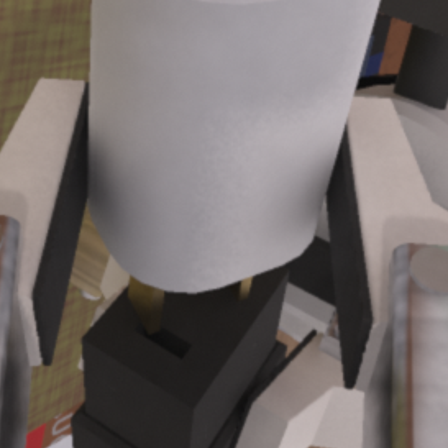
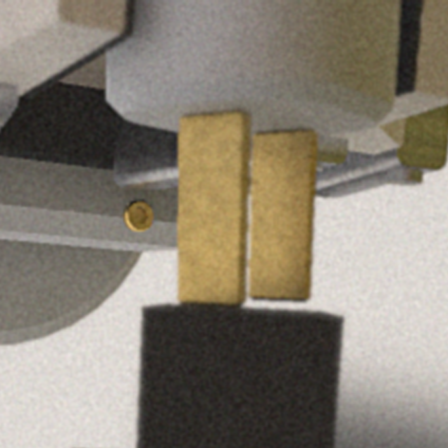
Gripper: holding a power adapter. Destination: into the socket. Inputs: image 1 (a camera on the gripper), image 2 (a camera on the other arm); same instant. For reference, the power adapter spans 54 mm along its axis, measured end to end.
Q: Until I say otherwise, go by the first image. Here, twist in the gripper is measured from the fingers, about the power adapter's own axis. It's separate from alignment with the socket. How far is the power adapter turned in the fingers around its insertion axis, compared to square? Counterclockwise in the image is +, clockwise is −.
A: 31°

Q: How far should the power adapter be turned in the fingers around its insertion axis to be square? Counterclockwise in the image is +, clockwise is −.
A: -31°

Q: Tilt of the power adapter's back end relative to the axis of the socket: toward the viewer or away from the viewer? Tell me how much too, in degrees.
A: 1 deg away

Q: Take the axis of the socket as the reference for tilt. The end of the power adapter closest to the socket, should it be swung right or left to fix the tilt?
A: It should be swung right.

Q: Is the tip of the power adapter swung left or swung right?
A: It's swung left.

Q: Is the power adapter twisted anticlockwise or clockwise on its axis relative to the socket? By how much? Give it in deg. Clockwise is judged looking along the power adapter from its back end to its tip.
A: 30 deg clockwise

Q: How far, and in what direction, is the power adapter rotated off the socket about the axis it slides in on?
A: 30 degrees clockwise

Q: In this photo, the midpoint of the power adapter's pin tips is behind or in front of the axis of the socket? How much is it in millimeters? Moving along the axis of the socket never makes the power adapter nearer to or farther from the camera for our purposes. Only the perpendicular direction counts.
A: 0 mm
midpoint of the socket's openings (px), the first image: [190, 302]
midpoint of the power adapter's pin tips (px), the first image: [187, 298]
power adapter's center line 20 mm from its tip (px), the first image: [204, 189]
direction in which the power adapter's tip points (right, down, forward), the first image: [-0.08, 0.79, 0.61]
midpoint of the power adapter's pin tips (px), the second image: [247, 303]
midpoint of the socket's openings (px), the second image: [242, 308]
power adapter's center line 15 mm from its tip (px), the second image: [251, 136]
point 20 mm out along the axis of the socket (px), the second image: [255, 84]
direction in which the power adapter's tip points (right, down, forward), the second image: [-0.01, 0.98, 0.21]
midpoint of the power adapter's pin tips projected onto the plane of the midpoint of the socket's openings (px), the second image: [246, 308]
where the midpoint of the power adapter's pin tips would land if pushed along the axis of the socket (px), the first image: [187, 301]
